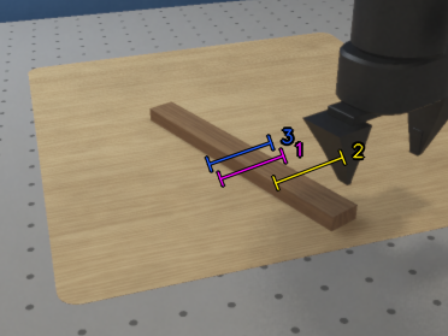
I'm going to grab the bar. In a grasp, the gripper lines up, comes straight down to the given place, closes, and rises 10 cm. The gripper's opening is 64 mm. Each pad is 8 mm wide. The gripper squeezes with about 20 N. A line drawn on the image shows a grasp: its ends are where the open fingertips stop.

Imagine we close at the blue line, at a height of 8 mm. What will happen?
It's held firmly, and lifts cleanly.
